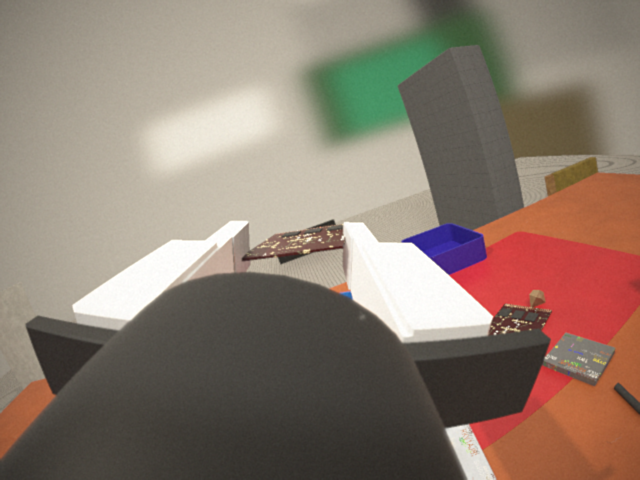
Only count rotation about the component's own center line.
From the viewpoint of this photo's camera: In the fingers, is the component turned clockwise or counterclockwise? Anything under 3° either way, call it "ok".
Counterclockwise
